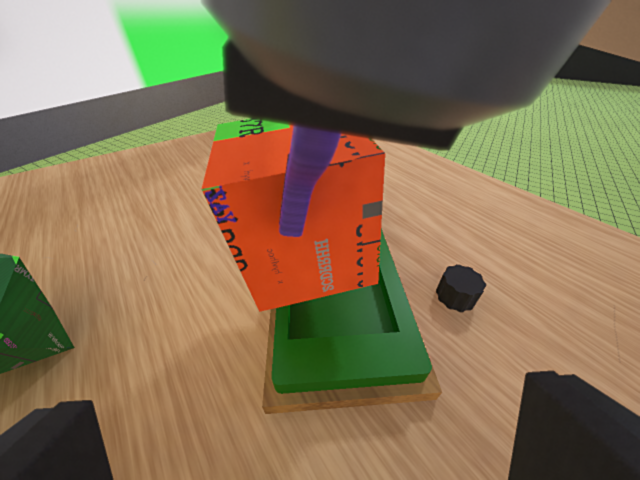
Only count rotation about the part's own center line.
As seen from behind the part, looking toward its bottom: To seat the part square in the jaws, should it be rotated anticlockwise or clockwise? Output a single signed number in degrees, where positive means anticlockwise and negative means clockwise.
-8
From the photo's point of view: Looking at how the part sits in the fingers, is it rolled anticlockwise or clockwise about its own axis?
Anticlockwise
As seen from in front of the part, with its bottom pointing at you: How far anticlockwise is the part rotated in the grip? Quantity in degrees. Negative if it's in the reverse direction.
-8
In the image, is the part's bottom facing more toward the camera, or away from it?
Away
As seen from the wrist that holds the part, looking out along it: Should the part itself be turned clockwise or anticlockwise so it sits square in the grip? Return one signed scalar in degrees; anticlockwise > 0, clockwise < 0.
-8
